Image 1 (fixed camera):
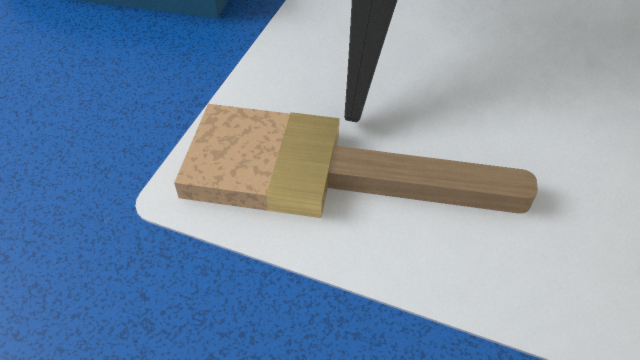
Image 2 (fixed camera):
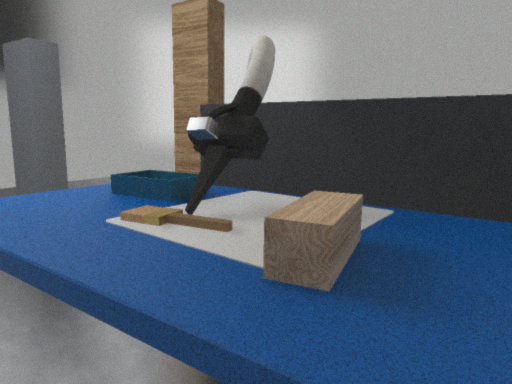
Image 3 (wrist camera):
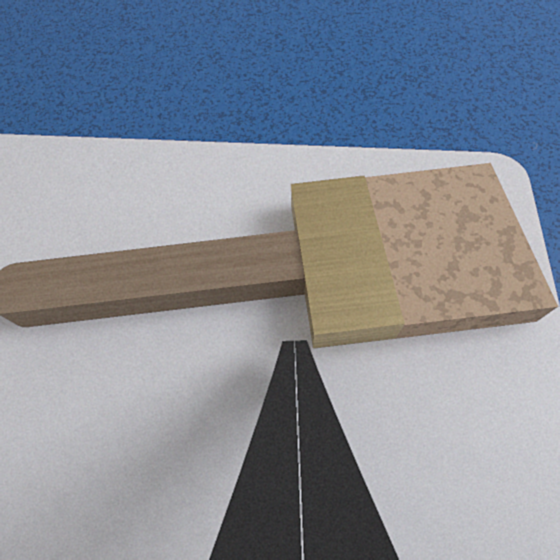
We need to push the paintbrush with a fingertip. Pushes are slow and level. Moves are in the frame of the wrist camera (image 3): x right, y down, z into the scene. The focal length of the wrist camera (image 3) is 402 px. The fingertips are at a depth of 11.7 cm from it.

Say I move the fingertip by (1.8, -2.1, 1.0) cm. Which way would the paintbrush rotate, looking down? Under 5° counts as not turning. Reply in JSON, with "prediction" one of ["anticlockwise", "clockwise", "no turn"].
{"prediction": "anticlockwise"}

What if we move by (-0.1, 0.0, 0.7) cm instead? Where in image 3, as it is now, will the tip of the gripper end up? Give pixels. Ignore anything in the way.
(292, 354)

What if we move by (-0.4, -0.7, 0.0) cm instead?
(280, 335)
